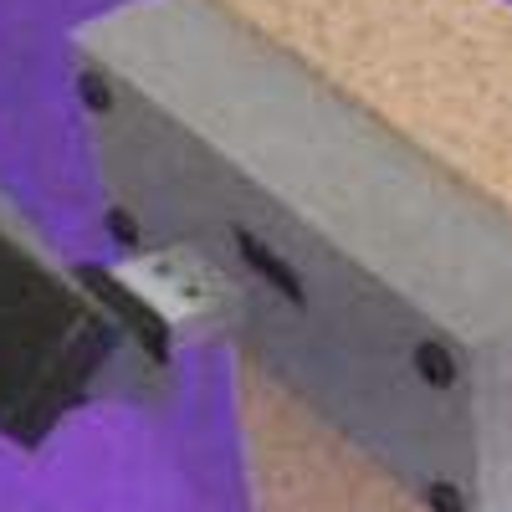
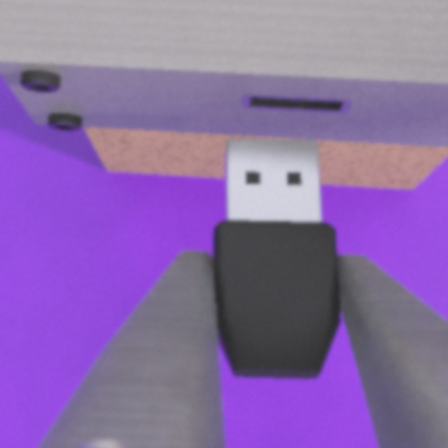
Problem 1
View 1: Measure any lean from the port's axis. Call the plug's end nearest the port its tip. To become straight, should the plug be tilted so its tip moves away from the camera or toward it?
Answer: It should be tilted so its tip moves toward the camera.
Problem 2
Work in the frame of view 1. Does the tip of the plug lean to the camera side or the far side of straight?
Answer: It leans to the far side, by 10°.
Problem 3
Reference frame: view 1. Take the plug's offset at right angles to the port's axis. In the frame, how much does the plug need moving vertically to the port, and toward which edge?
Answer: 1.3 mm, toward the bottom edge
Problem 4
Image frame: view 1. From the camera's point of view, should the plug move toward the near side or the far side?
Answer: Toward the near side.
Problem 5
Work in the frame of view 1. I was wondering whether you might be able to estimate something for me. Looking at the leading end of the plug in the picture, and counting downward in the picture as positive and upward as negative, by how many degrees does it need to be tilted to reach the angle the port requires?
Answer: -6°
